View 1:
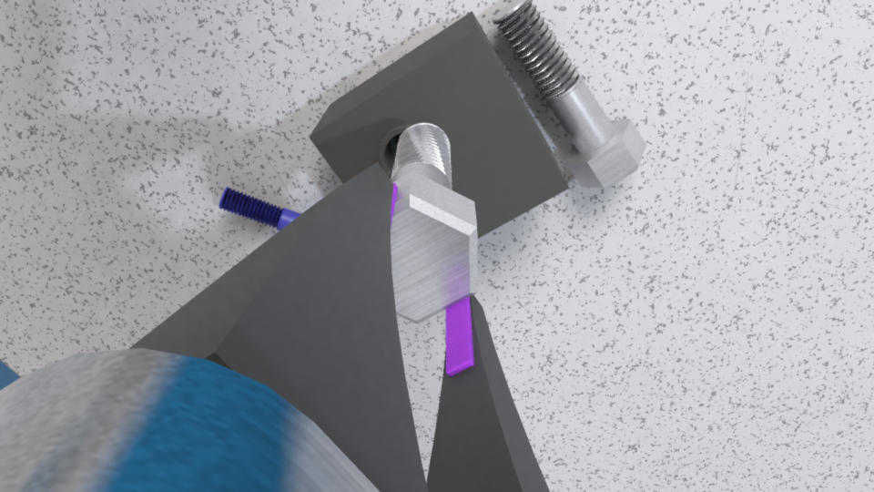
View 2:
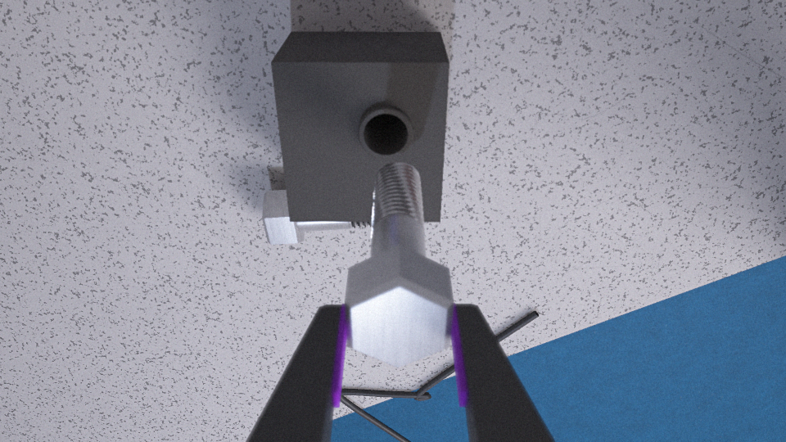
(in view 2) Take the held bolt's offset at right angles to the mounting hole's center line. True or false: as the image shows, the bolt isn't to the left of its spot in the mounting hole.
True
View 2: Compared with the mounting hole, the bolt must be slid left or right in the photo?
Left
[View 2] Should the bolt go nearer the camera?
Yes
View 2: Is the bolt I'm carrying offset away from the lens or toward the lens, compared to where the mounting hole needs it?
It's offset away from the lens.
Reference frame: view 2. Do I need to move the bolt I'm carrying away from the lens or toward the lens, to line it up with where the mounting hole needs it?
I need to move it toward the lens.
